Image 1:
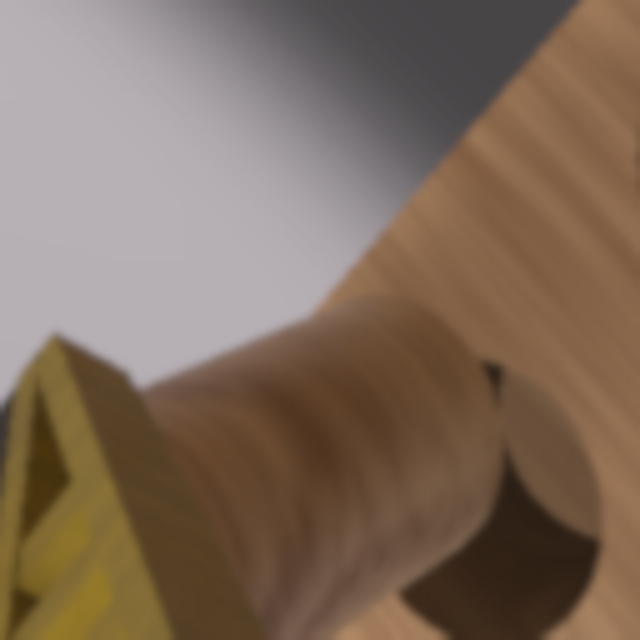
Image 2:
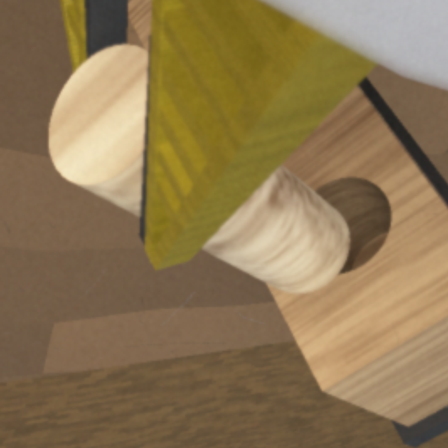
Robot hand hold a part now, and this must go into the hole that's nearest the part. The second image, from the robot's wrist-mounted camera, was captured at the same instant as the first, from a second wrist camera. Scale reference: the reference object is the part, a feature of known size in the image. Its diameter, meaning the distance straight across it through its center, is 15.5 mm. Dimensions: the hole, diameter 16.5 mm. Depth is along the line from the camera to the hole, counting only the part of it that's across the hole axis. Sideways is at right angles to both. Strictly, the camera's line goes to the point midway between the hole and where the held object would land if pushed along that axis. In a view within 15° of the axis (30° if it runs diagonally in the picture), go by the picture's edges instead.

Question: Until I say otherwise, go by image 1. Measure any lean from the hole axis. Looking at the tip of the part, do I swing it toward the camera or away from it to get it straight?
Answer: Away
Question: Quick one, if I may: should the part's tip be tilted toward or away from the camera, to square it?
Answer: Away
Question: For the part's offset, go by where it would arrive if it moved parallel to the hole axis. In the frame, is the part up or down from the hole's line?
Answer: It's up from the line in the frame.
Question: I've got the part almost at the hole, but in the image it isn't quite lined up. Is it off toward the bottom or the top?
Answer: top
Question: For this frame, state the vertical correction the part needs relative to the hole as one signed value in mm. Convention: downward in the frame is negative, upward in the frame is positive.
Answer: -6.0 mm
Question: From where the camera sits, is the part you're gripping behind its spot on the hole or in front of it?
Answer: Behind
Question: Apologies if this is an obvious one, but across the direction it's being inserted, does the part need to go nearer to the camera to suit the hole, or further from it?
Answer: nearer
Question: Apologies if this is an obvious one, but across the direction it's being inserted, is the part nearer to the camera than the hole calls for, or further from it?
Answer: further
